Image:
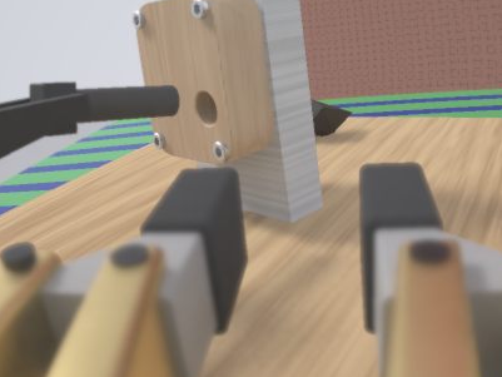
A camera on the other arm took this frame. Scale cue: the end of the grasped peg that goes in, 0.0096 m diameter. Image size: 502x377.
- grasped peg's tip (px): [171, 100]
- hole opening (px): [205, 108]
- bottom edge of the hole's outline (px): [210, 125]
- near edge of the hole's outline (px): [215, 106]
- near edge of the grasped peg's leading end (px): [179, 98]
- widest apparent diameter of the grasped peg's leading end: 31 px
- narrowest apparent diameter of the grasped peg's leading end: 16 px
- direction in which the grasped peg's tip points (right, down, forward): [0.67, -0.13, 0.73]
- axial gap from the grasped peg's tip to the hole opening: 1.2 cm
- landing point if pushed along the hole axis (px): [202, 92]
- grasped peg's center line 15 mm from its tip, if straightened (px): [129, 112]

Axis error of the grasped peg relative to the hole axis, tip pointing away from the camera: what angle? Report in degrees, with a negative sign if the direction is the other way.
+1

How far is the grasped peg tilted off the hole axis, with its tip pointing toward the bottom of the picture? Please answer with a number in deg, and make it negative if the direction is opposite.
+11

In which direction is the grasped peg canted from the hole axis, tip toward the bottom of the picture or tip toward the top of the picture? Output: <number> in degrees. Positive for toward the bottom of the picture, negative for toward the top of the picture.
+11

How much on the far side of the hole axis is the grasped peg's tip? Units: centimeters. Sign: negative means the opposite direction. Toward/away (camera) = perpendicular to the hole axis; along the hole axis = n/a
-0.1

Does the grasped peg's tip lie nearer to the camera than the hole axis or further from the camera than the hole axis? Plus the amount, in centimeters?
nearer, 0.1 cm
